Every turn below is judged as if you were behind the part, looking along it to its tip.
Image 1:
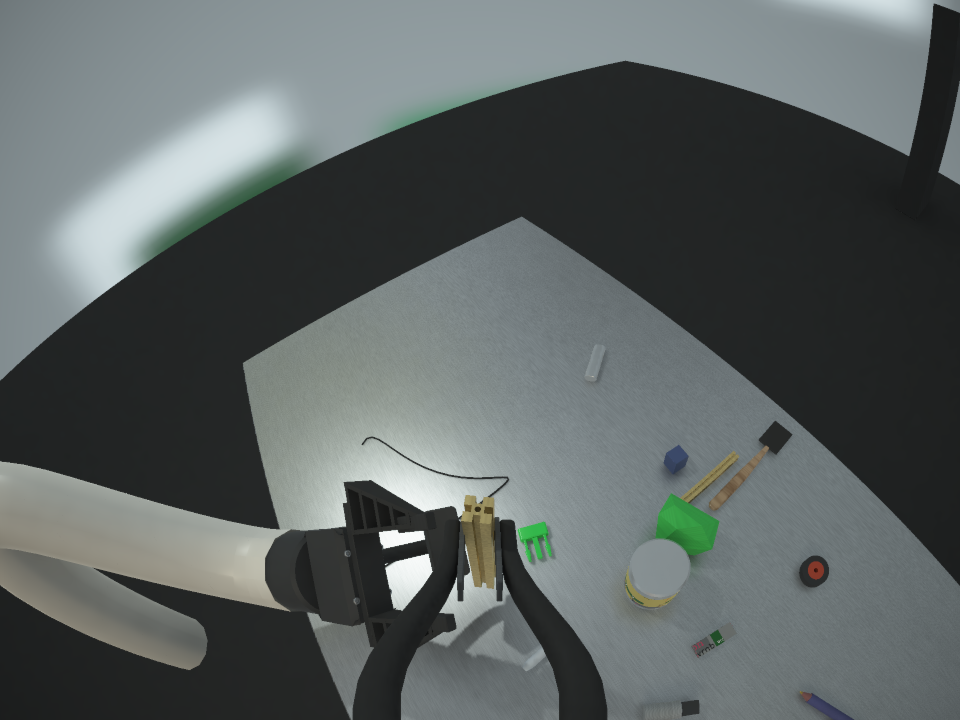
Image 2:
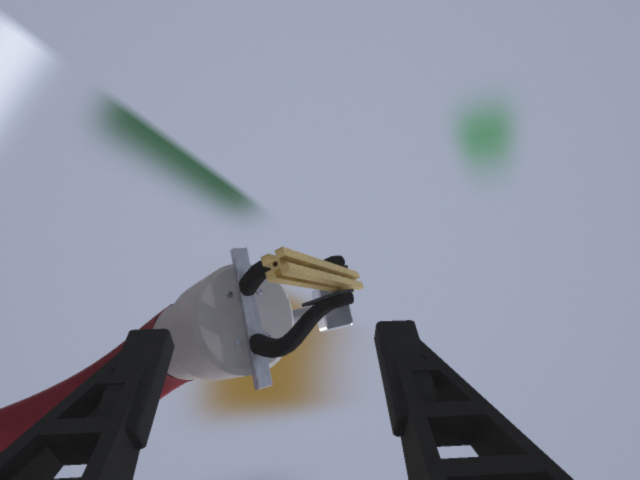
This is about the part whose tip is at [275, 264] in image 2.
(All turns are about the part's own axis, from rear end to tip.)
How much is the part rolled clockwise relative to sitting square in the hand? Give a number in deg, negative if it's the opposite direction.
+8
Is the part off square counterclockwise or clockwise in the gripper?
clockwise
